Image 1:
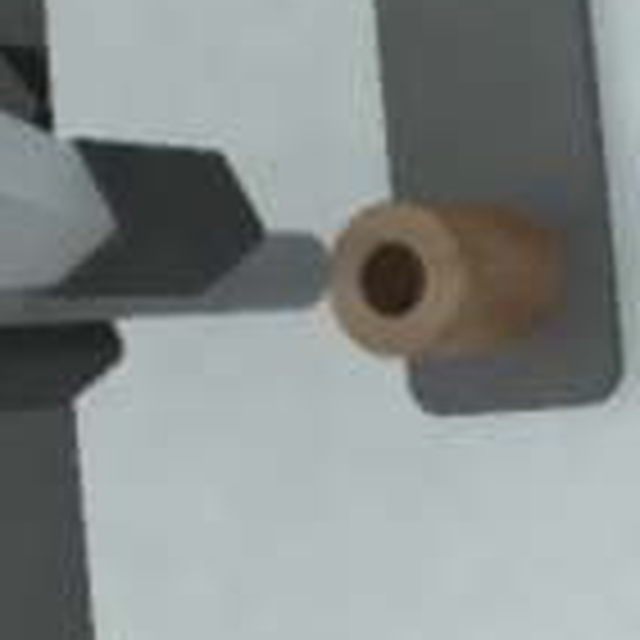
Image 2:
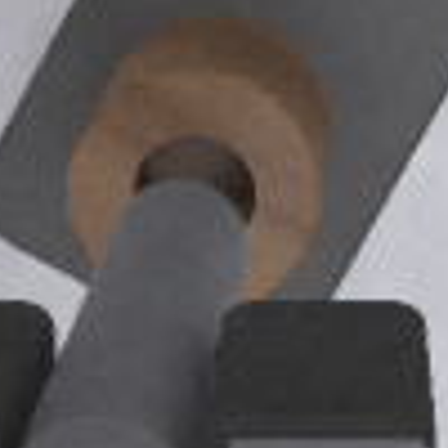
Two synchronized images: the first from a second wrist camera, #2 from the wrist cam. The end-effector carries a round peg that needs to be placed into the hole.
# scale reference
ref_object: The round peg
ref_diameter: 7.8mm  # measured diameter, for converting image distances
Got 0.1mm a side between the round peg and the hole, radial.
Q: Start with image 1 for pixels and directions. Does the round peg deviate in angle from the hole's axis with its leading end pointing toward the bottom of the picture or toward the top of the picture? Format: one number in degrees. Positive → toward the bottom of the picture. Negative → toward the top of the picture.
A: 0
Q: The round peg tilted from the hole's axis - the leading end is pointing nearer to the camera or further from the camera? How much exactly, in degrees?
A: 0°
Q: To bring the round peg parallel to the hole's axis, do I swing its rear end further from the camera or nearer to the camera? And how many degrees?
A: 0°
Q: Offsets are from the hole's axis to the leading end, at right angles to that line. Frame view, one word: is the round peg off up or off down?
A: up
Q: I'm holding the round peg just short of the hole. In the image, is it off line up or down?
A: up
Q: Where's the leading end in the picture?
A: (298, 270)
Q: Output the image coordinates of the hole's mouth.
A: (392, 279)
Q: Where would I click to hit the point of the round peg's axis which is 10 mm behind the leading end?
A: (240, 271)
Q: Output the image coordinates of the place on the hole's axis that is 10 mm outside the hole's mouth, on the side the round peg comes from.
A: (342, 280)
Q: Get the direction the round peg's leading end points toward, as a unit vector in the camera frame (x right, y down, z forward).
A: [0.55, 0.02, 0.84]
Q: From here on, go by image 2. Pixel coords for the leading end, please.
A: (180, 245)
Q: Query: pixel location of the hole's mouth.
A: (193, 195)
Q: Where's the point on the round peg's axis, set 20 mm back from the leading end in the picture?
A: (150, 340)
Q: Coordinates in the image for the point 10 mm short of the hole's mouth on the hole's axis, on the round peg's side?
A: (182, 231)
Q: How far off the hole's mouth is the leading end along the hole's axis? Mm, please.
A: 17.9 mm
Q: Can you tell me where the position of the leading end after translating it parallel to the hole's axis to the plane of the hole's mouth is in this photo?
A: (199, 180)
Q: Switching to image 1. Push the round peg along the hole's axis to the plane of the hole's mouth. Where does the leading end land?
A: (390, 269)
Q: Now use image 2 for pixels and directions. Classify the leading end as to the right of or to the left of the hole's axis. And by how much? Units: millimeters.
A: 0.4 mm right
